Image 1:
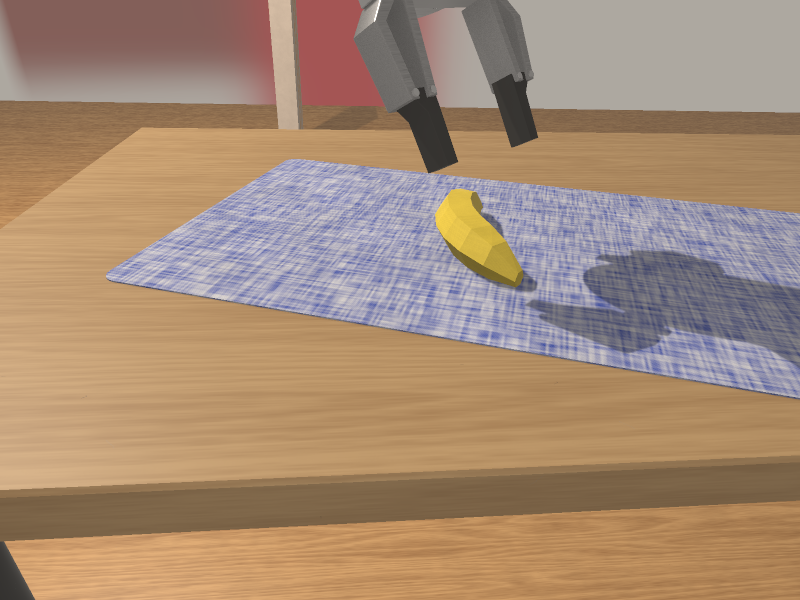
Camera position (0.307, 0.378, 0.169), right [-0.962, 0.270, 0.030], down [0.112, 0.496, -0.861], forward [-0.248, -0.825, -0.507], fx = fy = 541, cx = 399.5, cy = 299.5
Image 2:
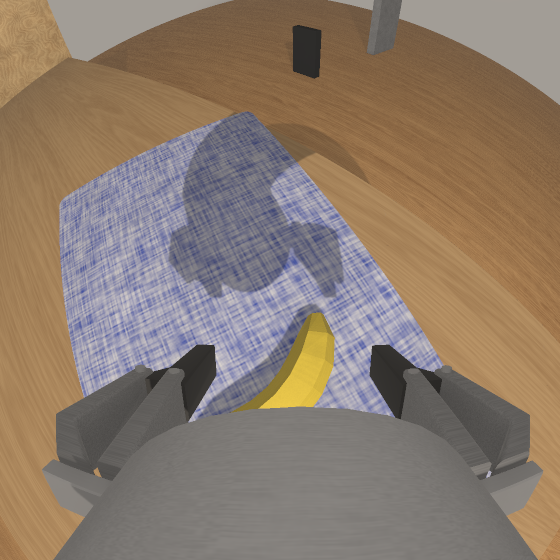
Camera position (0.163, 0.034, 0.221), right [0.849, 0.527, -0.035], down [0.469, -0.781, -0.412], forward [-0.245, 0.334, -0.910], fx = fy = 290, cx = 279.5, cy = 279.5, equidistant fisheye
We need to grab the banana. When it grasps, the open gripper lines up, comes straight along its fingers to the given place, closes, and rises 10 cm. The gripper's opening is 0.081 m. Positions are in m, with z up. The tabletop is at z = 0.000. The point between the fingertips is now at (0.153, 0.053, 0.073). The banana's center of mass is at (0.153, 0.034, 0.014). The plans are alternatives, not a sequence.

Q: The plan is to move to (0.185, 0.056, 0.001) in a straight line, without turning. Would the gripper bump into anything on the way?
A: Yes.

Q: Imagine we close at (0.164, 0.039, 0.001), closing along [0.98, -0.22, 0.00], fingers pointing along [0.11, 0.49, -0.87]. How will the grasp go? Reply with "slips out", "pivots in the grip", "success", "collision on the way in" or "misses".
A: collision on the way in

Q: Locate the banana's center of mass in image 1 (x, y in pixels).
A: (467, 226)

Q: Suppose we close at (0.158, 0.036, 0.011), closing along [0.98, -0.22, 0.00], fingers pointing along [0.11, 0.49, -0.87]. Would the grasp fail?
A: No

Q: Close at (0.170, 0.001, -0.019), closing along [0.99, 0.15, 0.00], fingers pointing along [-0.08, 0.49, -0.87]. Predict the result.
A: A finger hits the banana on the way in.

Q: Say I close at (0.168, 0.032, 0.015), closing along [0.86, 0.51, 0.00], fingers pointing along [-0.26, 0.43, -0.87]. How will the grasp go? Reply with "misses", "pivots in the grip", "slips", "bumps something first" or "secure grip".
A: bumps something first

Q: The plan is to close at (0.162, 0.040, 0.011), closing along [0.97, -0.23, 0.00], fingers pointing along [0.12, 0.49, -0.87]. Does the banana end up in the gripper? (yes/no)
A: yes

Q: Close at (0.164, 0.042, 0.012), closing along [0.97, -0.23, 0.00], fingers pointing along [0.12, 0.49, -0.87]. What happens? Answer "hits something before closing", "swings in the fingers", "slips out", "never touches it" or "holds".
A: holds

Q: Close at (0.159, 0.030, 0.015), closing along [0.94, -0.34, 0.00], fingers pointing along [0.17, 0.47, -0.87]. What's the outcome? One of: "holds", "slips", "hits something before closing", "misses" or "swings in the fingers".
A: holds

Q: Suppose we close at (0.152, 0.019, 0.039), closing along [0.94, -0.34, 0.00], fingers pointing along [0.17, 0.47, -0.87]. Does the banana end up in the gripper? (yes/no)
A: no

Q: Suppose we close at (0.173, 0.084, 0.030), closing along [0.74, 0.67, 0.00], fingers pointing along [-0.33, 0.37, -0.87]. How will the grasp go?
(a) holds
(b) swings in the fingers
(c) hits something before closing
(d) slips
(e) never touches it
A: d
